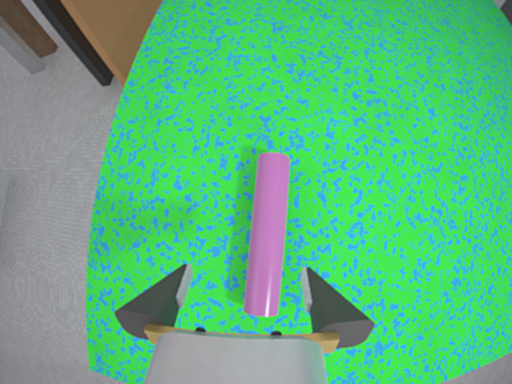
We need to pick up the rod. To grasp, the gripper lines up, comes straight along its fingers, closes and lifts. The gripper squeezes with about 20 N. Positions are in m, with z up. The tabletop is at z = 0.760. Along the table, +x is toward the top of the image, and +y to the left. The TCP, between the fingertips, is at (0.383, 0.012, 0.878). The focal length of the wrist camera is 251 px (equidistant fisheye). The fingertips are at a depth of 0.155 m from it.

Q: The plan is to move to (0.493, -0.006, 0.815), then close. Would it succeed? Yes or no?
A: No
